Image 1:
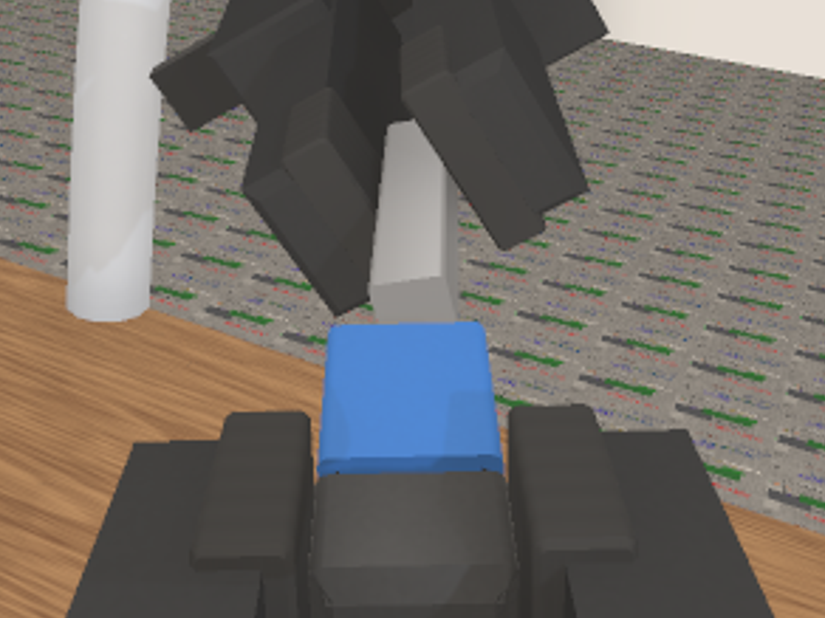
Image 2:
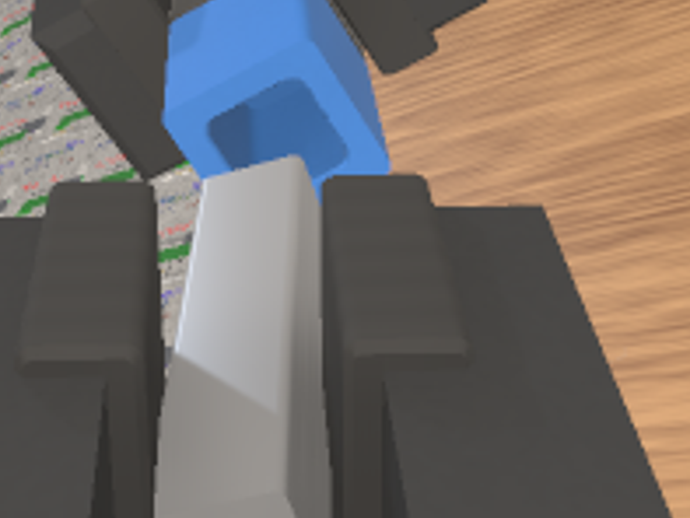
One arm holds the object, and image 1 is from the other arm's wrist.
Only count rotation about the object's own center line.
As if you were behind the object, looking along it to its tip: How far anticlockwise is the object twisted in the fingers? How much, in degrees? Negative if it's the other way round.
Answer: 17.7

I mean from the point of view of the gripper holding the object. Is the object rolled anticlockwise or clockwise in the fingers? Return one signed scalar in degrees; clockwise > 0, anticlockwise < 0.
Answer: -17.7

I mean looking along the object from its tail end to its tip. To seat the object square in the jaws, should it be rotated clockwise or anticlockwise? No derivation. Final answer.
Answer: clockwise

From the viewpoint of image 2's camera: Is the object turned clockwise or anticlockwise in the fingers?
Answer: anticlockwise
